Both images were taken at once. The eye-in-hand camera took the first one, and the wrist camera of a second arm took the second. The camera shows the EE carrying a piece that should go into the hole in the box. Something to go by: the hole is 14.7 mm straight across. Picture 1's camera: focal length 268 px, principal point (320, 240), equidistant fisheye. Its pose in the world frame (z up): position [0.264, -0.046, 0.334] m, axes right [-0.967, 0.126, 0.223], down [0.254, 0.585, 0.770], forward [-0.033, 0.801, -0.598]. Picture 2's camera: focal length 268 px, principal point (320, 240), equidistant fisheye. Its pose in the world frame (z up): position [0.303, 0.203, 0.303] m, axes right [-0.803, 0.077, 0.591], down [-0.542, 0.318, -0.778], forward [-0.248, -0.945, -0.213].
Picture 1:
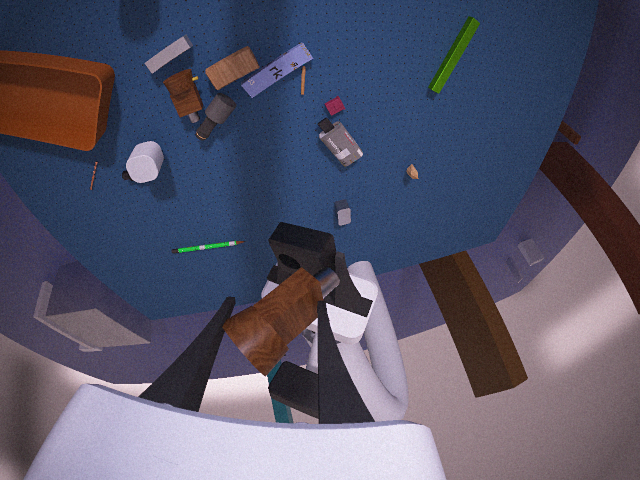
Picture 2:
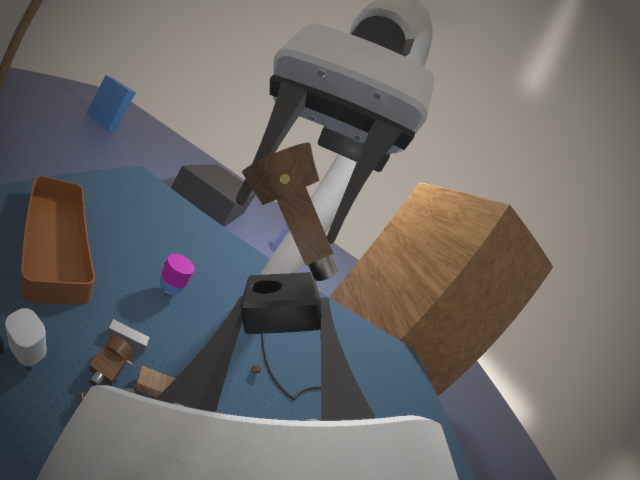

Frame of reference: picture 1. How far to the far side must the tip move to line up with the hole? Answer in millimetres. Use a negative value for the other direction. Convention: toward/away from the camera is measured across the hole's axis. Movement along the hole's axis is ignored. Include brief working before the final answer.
Picture 1: tip at (331, 275), hole at (289, 262)
Picture 2: tip at (326, 274), hole at (266, 286)
Let g be the gap along the axis, d the offset away from picture 1's camera, and s the offset to the right in picture 1
s ≈ 25.1 mm
In picture 1 it looks -5.4 mm out along the axis: 0.91 g + 0.41 d - 0.03 s = -5.4
In picture 2 it looks 2.8 mm out along the axis: 0.9 g - 0.38 d - 0.22 s = 2.8
Solving: g = 2.3 mm, d = -16.4 mm
Answer: 16.4
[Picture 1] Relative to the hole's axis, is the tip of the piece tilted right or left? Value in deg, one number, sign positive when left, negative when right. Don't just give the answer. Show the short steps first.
Tip at (331, 275)
50 mm back along its center line: (260, 335)
If it were straight, that would be at (290, 358)
The difference has a component of 37.3 px left
At about 2.06 px/mm, that's 37.3 / 2.06 = 18.1 mm
Its rear end leans asin(18.1 / 50) = 21° that way, so its tip points right
Answer: -21
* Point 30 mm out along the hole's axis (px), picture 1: (264, 303)
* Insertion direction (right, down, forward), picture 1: [0.41, -0.75, 0.53]
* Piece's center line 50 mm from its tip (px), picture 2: (285, 180)
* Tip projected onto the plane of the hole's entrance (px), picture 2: (326, 279)
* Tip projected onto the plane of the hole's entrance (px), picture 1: (333, 271)
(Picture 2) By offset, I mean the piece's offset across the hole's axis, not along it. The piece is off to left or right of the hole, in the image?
Right
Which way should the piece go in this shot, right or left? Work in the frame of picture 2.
It should go left.
